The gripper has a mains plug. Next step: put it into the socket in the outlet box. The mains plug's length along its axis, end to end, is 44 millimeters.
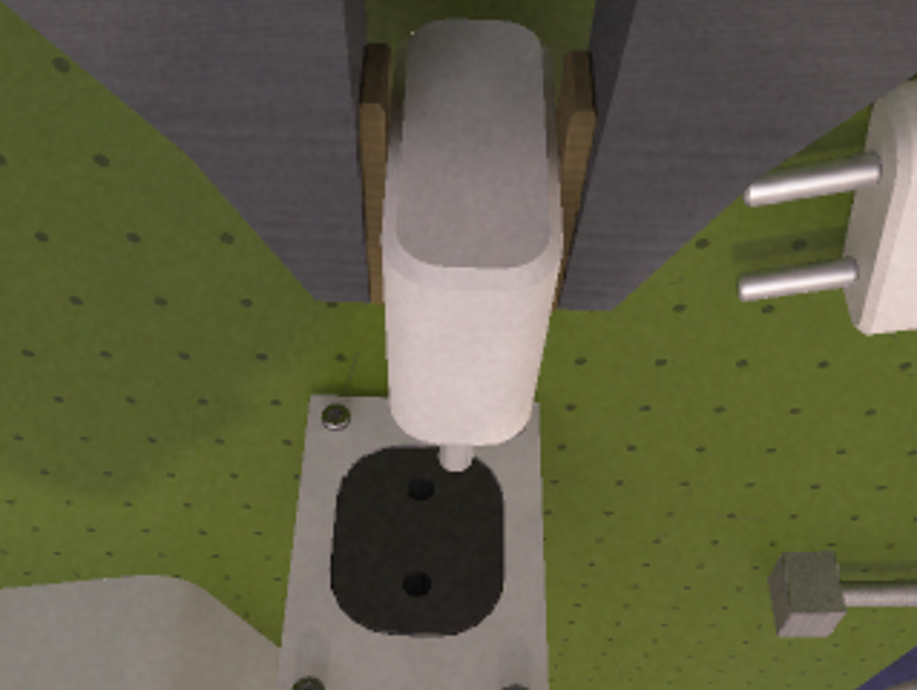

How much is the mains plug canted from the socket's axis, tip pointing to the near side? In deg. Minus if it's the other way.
0
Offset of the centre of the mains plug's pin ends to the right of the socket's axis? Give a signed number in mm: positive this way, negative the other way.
5
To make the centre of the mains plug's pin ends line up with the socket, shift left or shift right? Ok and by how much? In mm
left, 5 mm
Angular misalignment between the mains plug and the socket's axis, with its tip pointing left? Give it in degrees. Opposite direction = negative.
0
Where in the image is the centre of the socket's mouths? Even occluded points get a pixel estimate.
(418, 534)
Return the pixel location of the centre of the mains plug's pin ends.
(456, 400)
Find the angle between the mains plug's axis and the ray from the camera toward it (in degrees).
35°
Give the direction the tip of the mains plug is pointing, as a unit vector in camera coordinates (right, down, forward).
[-0.01, 0.48, 0.88]
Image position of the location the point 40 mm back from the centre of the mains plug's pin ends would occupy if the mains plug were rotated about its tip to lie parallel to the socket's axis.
(473, 162)
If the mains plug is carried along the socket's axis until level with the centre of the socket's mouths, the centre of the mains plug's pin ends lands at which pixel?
(447, 534)
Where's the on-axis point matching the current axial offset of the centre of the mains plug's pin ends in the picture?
(420, 400)
